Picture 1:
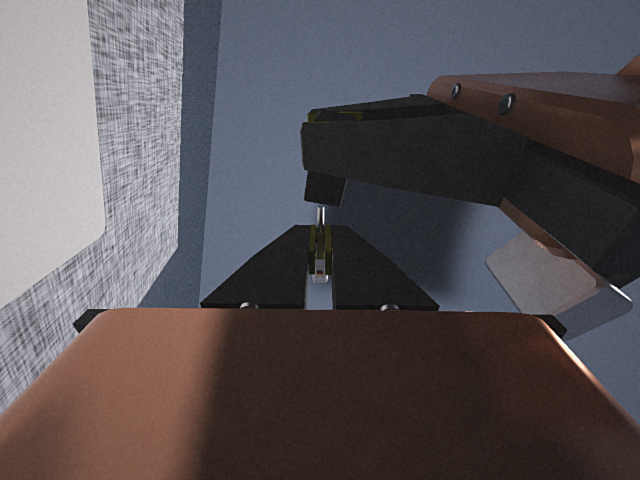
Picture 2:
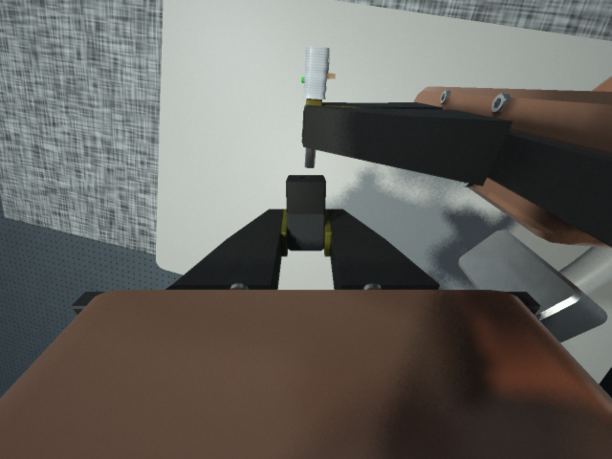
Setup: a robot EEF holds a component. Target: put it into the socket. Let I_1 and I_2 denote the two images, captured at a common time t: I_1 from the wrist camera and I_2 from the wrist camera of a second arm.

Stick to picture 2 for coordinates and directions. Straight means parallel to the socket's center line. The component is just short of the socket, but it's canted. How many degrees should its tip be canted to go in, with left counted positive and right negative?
-4°
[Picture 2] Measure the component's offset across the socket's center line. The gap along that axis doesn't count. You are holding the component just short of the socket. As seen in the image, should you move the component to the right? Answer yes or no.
No
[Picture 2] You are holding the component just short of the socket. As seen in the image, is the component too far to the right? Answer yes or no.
Yes
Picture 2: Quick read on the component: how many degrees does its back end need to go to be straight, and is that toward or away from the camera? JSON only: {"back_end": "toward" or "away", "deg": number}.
{"back_end": "away", "deg": 9}
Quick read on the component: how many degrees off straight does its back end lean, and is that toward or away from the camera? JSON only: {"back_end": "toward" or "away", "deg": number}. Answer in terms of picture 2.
{"back_end": "toward", "deg": 9}
